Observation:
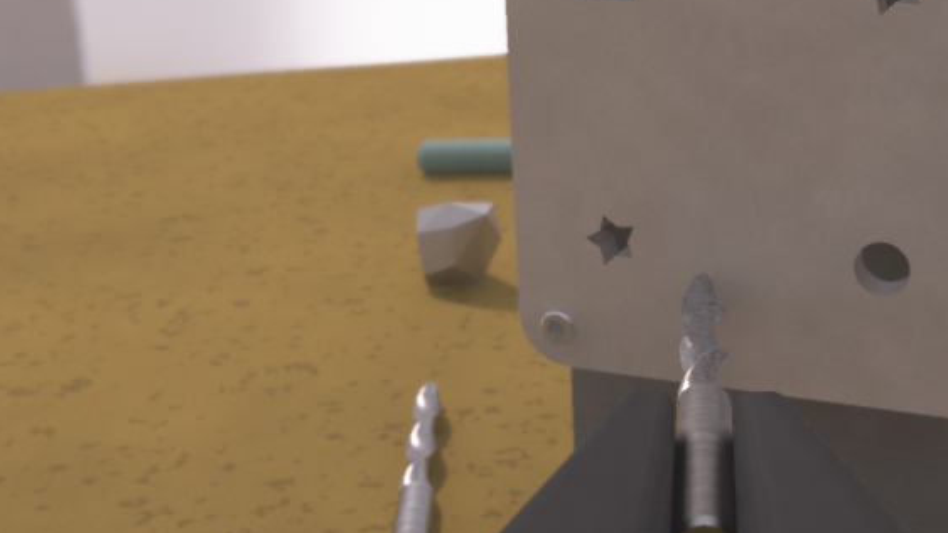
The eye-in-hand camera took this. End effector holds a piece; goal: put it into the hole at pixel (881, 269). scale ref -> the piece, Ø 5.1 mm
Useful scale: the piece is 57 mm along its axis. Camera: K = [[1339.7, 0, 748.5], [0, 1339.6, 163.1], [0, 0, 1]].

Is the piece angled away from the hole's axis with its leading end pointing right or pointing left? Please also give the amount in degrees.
left, 17.7 degrees

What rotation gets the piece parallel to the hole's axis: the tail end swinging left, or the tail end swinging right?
left

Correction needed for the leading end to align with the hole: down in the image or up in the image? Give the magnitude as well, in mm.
up, 5 mm

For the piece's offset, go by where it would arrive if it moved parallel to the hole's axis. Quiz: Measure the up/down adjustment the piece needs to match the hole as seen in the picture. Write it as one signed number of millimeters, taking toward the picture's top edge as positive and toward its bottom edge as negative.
+5 mm

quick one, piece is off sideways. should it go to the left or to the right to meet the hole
to the right

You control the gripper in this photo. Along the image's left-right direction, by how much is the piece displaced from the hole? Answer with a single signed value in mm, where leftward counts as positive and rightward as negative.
+21 mm

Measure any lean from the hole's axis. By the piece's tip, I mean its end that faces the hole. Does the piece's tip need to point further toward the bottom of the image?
No

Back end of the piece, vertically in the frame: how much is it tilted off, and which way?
2.8°, up

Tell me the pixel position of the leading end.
(704, 292)

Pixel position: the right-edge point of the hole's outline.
(910, 272)

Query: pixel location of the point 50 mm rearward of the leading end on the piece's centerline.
(703, 503)

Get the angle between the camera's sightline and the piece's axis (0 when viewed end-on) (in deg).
19.6 degrees

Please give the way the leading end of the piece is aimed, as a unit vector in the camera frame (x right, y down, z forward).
[-0.03, -0.24, 0.97]

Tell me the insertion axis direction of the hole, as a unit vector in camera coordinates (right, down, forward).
[0.27, -0.28, 0.92]

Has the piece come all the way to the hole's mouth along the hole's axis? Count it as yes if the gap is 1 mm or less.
yes

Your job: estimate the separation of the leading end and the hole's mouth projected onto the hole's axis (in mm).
1 mm

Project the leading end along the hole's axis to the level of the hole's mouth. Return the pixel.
(706, 290)

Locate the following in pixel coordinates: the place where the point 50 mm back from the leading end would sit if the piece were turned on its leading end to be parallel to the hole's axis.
(517, 517)
